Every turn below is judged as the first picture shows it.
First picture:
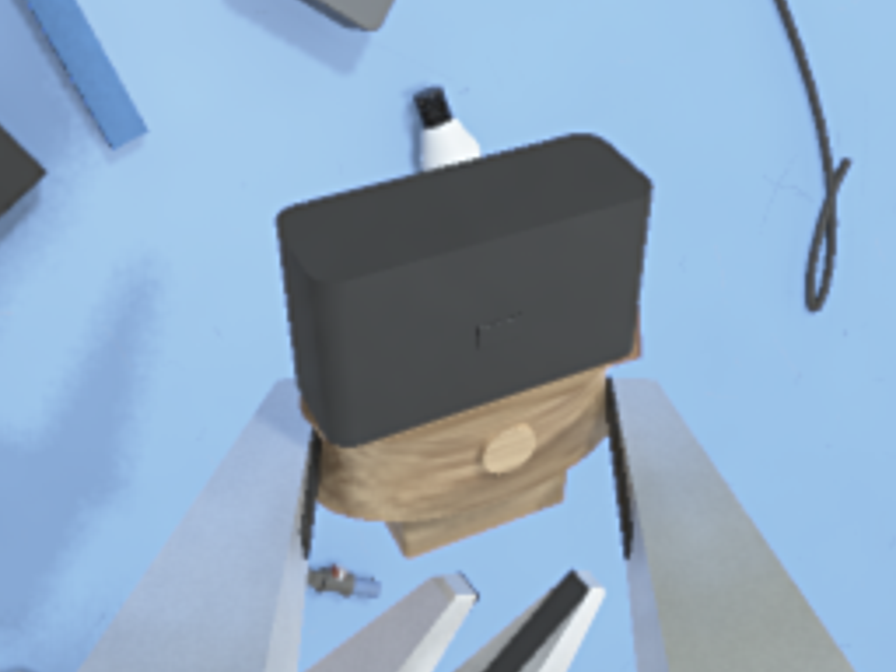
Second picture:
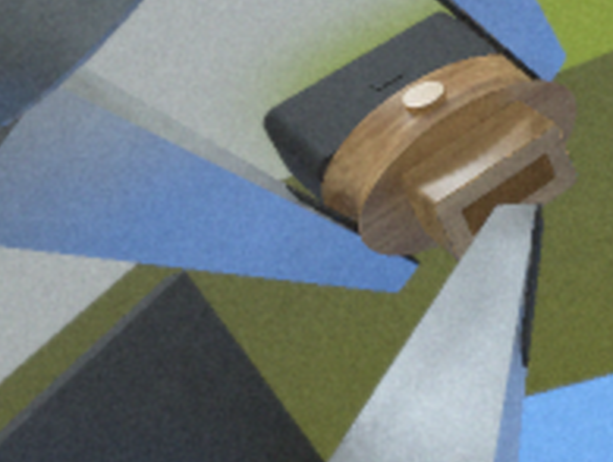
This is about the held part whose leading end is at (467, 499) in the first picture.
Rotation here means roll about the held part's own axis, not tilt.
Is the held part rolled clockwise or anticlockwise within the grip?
Anticlockwise
